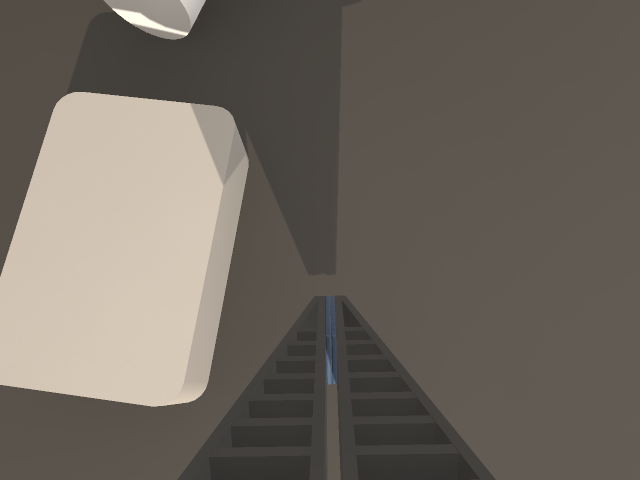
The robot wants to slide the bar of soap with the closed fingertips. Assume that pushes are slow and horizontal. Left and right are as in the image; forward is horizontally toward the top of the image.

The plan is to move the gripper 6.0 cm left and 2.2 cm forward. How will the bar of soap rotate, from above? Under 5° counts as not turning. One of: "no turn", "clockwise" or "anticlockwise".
no turn

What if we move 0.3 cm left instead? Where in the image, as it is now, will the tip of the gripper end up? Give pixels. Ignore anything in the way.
(321, 317)
